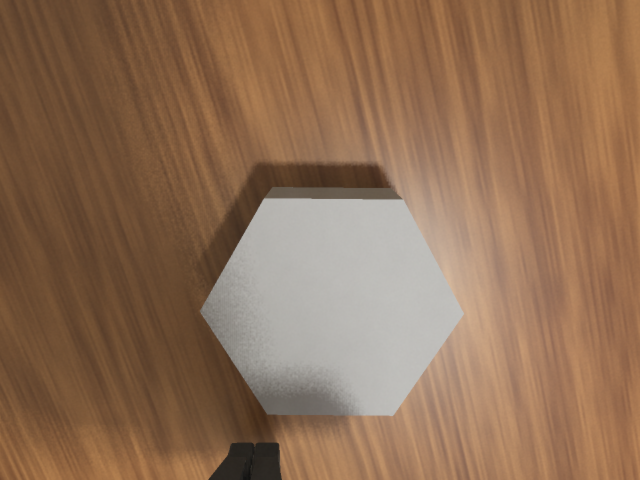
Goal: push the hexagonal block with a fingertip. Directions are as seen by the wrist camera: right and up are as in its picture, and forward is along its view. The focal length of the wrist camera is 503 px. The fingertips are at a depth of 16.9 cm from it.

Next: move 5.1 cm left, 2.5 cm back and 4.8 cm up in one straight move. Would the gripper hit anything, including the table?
No.
